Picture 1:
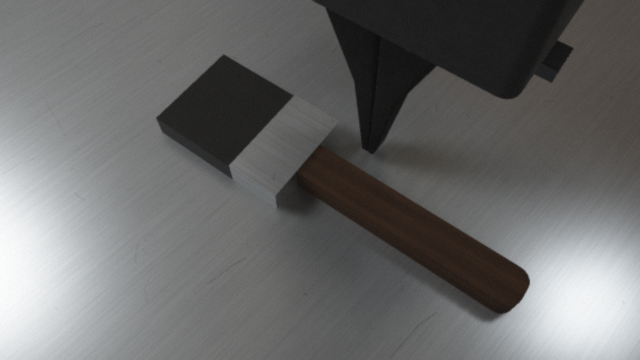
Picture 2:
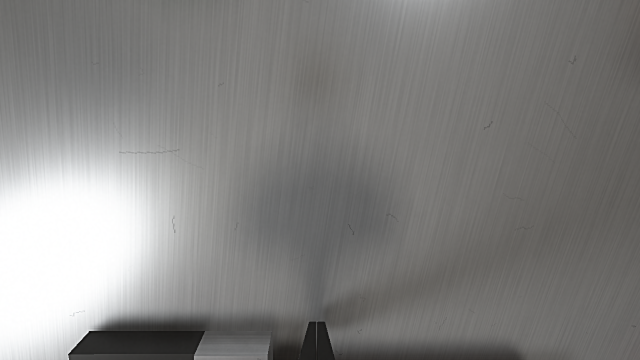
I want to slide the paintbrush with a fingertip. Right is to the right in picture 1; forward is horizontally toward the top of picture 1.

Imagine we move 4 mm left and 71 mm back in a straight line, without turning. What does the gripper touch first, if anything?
The paintbrush
